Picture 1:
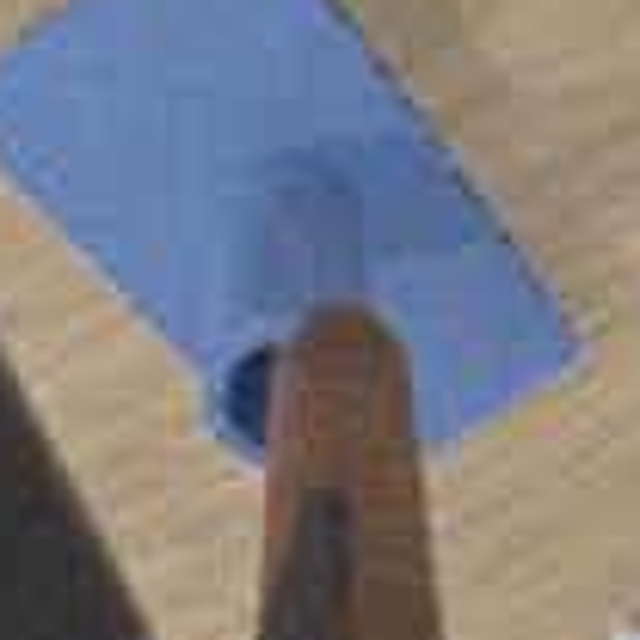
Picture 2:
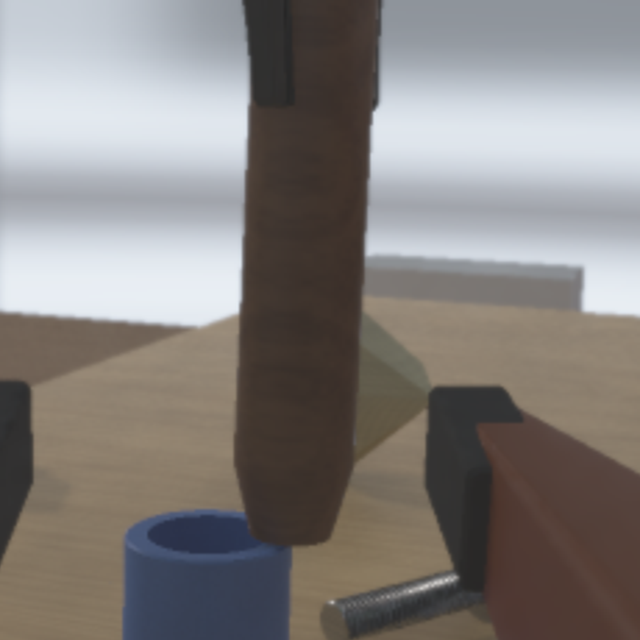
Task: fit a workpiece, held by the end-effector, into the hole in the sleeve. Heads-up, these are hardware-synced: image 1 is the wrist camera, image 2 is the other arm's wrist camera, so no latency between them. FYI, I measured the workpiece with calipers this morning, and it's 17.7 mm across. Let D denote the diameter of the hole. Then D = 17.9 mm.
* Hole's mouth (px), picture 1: (289, 399)
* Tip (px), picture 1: (340, 338)
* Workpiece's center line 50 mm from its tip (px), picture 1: (347, 534)
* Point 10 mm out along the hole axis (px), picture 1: (288, 434)
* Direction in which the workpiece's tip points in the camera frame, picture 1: [-0.16, -0.52, 0.84]
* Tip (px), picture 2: (290, 533)
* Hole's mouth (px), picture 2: (208, 533)
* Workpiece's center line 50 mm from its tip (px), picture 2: (306, 192)
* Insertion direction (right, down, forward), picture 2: [-0.03, 0.99, 0.11]
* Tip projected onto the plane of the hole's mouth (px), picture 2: (290, 535)
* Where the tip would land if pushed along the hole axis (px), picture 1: (340, 337)
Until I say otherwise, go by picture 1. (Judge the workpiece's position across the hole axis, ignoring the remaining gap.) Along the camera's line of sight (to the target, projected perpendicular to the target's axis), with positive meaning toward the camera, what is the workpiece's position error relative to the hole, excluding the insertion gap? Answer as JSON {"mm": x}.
{"mm": 9.7}
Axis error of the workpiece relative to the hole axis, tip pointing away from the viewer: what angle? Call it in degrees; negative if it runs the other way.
1.3
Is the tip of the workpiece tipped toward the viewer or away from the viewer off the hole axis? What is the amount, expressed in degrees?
Away, 1.3 deg
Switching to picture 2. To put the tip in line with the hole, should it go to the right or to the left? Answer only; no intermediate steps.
Left
